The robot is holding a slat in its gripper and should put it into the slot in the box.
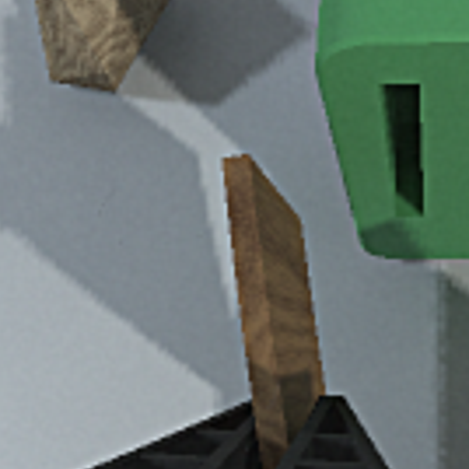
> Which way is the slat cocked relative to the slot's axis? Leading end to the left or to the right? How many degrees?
left, 10.1°

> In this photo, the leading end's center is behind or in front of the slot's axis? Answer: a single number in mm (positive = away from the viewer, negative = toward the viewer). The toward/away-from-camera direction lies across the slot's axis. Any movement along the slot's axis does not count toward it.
5.1

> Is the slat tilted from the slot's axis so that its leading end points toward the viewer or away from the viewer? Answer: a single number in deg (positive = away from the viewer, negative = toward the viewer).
-8.7

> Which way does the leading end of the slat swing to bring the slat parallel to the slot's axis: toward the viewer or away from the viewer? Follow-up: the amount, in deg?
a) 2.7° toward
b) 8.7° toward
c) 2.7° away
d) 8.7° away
d
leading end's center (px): (268, 193)
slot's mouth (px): (405, 162)
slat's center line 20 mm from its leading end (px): (281, 298)
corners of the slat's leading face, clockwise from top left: (221, 157), (249, 153), (301, 218), (281, 221)
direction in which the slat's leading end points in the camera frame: [-0.16, -0.96, 0.23]
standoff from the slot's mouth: 5.5 mm
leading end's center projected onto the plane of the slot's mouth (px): (270, 166)
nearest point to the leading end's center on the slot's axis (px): (405, 189)
